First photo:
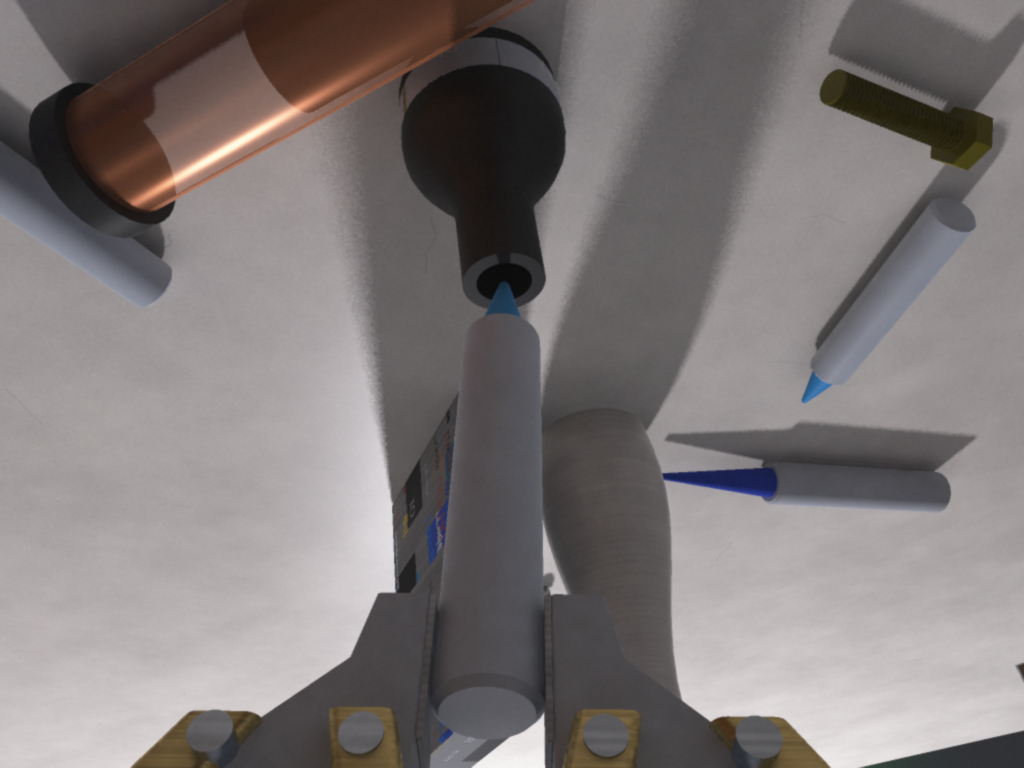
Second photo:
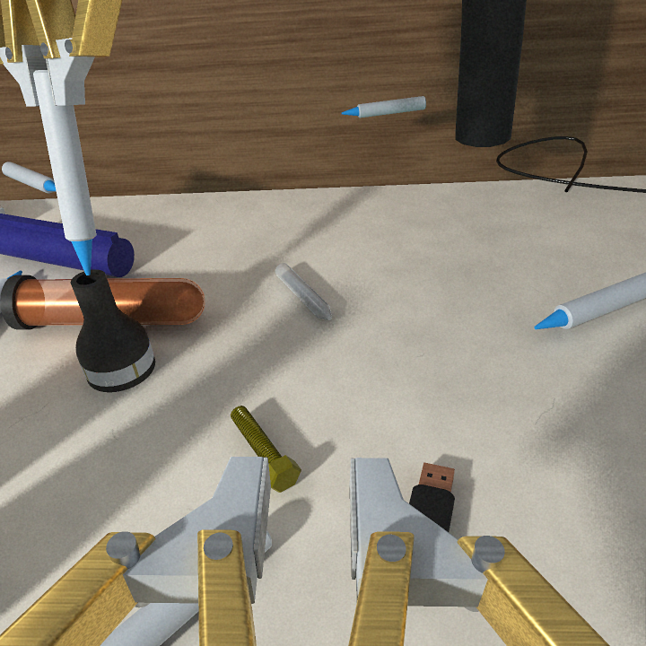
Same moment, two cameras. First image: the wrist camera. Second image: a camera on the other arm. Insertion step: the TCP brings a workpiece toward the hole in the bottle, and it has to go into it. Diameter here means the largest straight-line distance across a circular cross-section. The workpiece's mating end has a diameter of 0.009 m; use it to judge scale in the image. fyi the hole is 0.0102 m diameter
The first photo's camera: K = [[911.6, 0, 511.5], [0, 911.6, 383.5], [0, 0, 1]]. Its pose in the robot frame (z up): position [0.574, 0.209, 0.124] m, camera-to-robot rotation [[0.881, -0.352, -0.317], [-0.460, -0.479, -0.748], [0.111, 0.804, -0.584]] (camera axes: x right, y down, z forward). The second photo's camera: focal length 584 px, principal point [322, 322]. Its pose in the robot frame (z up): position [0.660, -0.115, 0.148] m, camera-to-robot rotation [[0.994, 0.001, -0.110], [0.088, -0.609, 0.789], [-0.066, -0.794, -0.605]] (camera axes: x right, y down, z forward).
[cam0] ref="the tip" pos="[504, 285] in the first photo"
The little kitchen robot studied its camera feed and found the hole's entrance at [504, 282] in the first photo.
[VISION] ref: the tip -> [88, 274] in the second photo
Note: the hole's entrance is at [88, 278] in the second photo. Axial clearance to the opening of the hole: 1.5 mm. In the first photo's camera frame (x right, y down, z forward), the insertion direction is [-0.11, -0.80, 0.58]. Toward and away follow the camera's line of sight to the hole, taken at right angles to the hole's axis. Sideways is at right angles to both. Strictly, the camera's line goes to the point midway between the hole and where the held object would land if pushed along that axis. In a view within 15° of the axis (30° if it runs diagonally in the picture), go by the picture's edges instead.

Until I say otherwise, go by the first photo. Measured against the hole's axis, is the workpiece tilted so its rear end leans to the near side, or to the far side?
Near side
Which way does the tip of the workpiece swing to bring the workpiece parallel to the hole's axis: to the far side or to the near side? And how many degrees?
Near side, 15 deg
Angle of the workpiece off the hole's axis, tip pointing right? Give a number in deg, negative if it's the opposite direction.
+6
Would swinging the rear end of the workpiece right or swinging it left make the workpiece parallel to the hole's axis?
Right
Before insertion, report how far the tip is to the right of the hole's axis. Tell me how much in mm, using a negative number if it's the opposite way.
-0.1
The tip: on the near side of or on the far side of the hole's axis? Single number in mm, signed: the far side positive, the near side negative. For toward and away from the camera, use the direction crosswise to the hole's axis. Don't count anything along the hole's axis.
-0.8
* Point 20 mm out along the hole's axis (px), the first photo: [516, 369]
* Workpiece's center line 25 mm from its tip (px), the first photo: [500, 373]
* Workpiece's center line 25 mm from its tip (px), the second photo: [77, 219]
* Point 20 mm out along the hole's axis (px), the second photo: [73, 239]
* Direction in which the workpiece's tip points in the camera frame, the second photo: [0.03, 0.93, 0.36]
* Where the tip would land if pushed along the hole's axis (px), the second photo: [89, 277]
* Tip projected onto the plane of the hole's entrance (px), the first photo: [503, 279]
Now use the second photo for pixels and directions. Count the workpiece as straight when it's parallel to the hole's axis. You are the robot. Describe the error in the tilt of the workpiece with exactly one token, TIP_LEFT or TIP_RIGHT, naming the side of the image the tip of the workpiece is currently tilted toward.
TIP_LEFT
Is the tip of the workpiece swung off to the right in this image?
No.
